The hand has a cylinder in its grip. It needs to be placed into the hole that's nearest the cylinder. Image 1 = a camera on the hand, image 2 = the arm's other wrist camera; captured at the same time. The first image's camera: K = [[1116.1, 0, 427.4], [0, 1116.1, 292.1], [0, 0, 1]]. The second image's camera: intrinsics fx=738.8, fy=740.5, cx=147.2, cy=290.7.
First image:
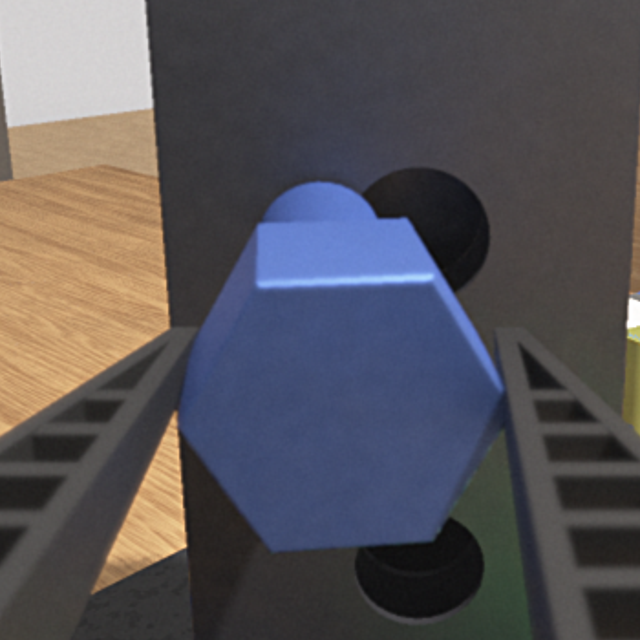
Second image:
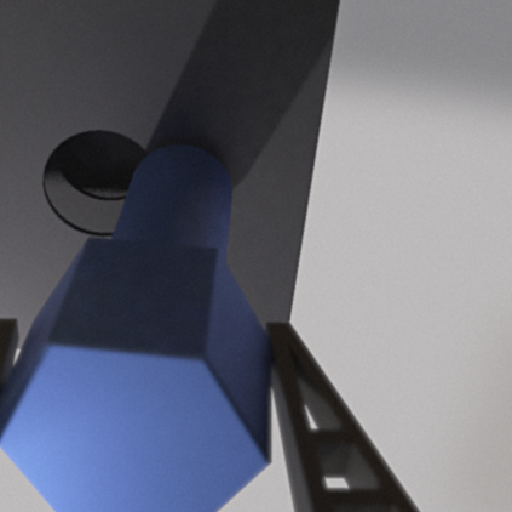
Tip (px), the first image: [320, 243]
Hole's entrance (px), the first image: [418, 237]
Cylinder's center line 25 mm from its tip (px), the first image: [326, 283]
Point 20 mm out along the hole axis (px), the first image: [422, 268]
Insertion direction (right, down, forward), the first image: [-0.04, -0.31, 0.95]
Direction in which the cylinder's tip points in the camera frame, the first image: [-0.14, -0.31, 0.94]
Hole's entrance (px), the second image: [101, 185]
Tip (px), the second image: [181, 192]
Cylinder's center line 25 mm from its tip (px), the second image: [168, 249]
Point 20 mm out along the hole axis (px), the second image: [92, 229]
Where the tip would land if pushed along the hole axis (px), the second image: [181, 187]
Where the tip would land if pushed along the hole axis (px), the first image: [320, 239]
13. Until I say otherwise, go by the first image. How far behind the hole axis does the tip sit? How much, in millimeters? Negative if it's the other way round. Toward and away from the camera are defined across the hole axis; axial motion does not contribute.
1.3
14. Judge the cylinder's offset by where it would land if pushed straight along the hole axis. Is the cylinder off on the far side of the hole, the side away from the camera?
Yes
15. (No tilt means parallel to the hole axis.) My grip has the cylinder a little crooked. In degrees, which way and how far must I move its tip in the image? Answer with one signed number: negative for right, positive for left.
-6°
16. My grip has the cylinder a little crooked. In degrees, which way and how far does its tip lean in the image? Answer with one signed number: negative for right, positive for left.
6°
